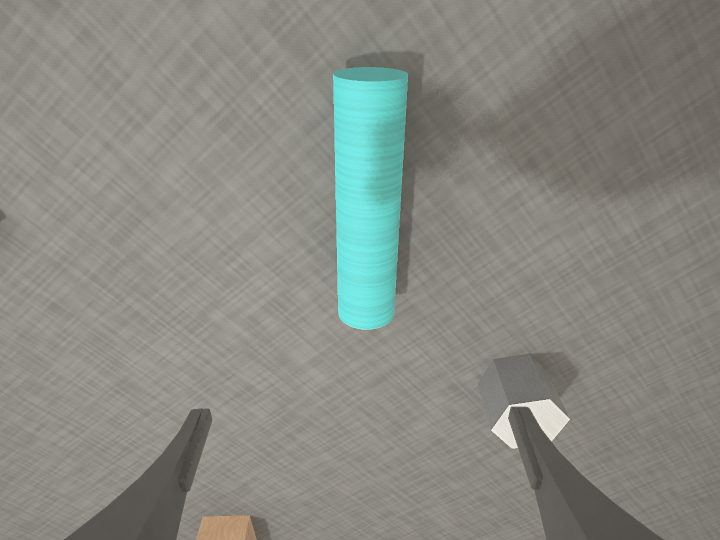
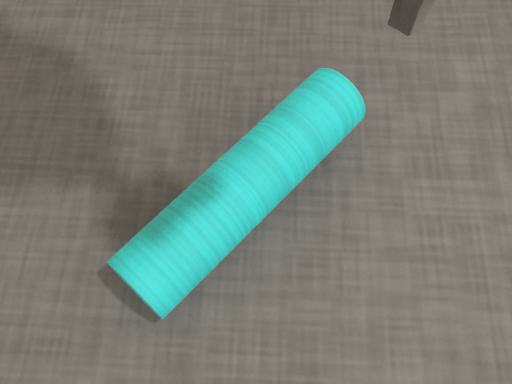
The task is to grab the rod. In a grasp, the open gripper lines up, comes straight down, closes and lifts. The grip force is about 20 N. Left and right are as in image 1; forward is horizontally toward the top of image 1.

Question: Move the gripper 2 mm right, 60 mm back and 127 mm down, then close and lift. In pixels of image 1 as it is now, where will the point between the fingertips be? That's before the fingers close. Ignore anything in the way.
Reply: [363, 307]

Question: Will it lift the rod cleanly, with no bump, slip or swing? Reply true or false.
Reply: true

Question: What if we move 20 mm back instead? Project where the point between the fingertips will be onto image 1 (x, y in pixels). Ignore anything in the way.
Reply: [360, 459]
